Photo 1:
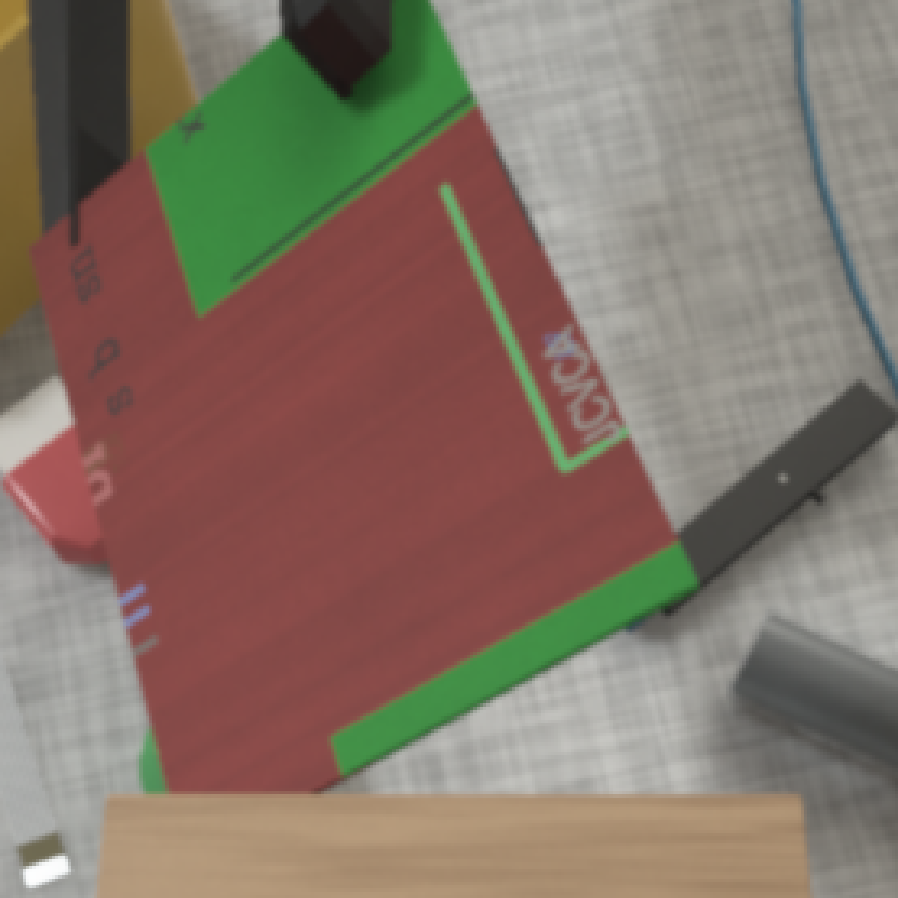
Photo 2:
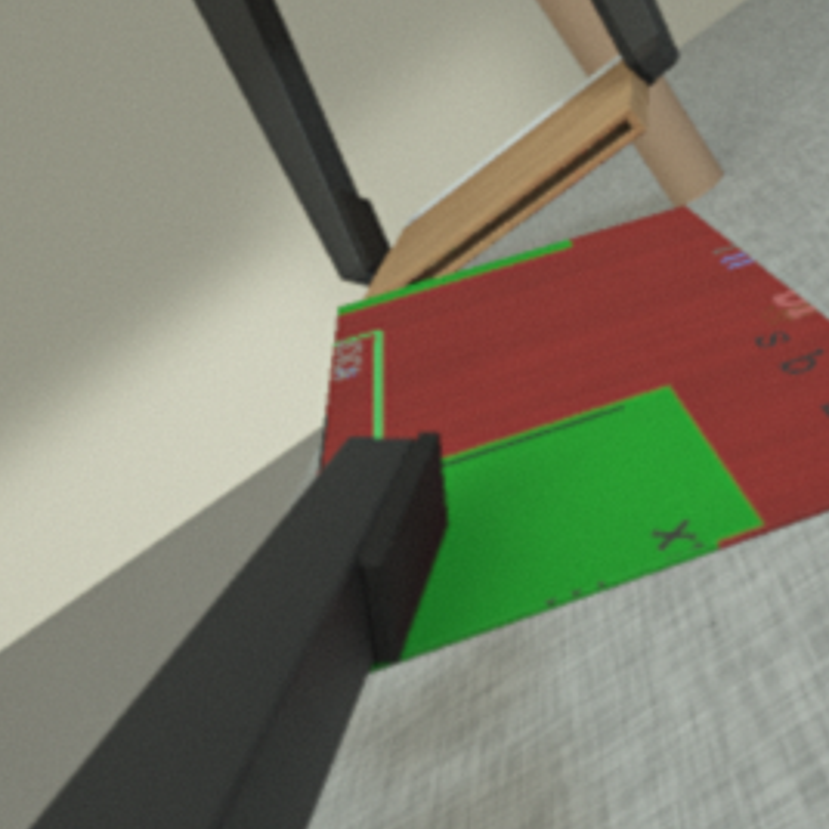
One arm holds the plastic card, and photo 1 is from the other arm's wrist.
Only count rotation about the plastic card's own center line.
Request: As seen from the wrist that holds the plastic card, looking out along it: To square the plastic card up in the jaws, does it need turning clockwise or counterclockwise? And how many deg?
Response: clockwise, 14.1°

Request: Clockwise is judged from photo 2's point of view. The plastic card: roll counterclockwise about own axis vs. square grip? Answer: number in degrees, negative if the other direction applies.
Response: 14.1

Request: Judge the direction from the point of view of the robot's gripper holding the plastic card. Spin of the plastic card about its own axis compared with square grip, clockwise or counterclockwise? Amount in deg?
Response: counterclockwise, 14.1°
